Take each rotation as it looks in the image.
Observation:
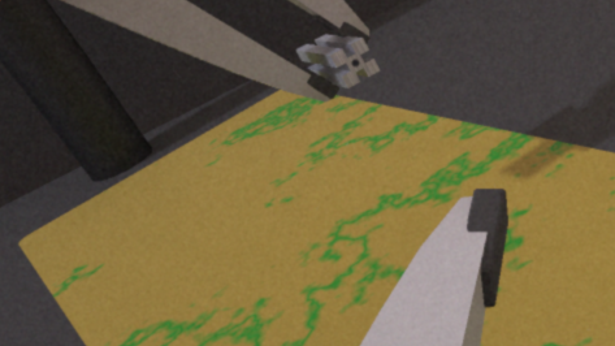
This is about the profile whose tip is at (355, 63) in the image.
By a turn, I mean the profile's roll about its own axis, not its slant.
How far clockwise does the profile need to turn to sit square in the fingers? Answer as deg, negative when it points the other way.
-30
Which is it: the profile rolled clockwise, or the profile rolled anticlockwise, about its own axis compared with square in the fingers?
clockwise
